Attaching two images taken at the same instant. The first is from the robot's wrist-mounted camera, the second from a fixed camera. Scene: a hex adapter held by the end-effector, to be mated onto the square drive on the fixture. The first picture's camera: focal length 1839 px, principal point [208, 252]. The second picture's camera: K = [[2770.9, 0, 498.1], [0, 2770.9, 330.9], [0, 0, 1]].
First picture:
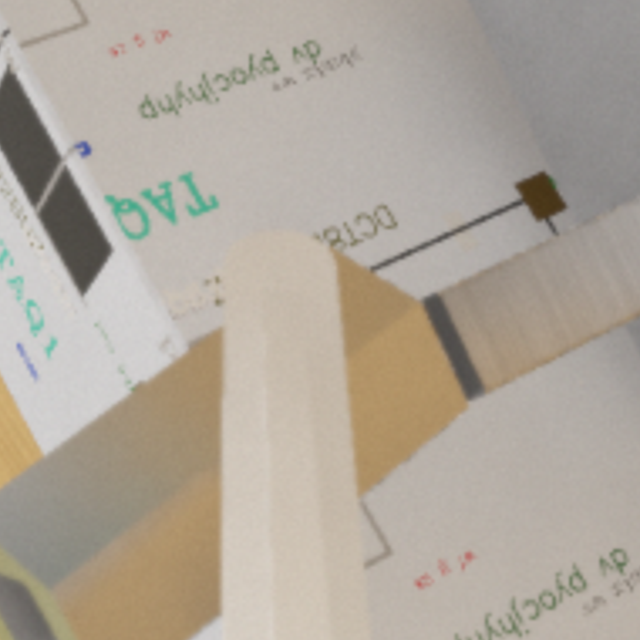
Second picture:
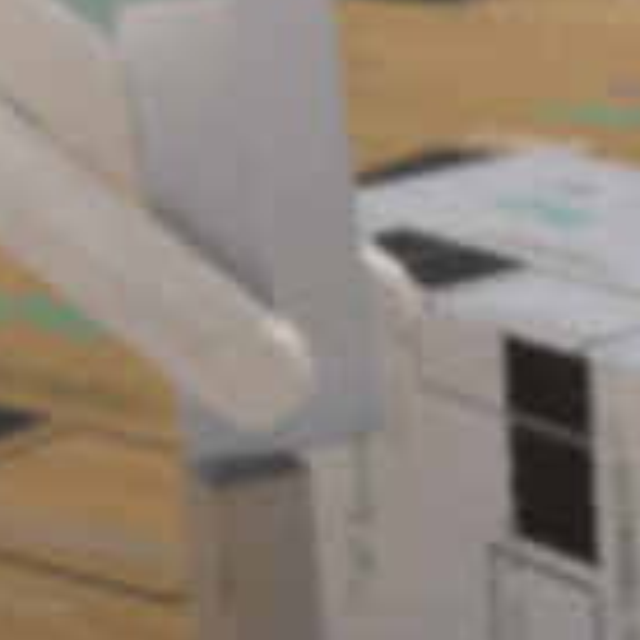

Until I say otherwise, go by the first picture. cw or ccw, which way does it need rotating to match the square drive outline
ccw
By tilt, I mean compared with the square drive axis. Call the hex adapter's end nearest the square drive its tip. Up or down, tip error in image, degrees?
Up 11°
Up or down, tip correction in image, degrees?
Down 11°
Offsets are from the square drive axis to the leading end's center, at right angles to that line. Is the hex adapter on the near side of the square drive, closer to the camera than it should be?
No
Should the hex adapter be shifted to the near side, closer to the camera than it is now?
Yes
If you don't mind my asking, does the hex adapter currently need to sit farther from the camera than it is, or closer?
closer
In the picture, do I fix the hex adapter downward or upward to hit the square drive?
Fix it downward in the picture.
